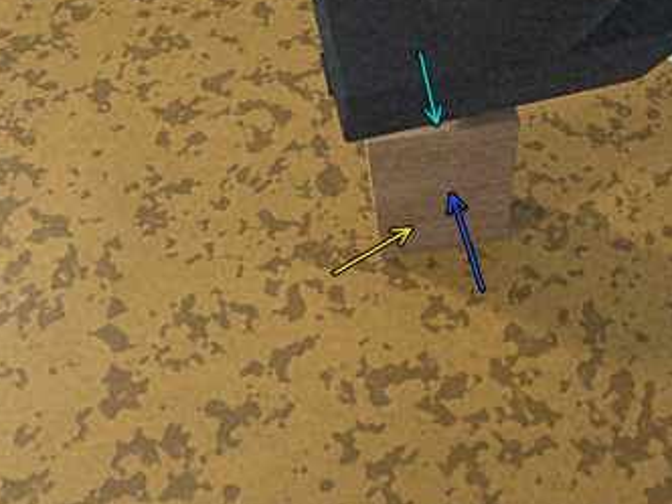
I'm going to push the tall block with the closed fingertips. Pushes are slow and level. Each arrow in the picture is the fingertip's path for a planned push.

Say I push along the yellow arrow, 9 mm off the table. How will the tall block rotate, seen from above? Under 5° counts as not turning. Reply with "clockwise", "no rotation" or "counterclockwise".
no rotation
